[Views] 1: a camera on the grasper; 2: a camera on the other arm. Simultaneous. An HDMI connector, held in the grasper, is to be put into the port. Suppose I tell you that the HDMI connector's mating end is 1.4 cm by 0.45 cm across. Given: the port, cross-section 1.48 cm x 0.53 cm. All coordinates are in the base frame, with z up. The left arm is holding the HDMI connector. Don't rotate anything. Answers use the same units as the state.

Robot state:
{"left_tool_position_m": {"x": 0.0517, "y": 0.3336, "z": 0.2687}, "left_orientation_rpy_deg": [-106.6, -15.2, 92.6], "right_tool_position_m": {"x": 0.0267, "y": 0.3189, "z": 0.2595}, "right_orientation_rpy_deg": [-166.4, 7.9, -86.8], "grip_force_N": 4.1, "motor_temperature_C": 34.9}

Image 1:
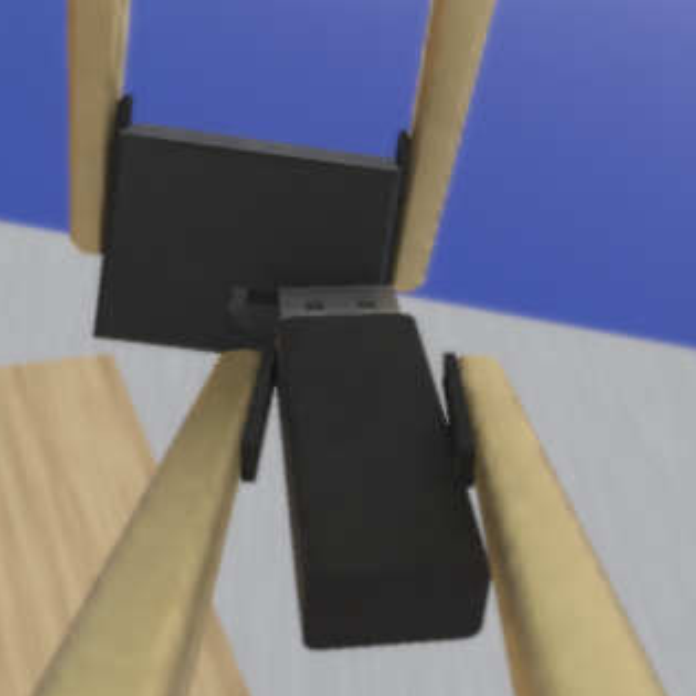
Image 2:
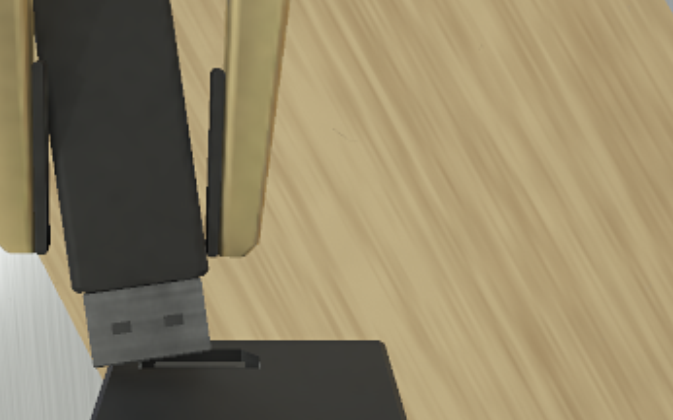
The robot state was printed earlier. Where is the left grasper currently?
{"x": 0.0517, "y": 0.3336, "z": 0.2687}
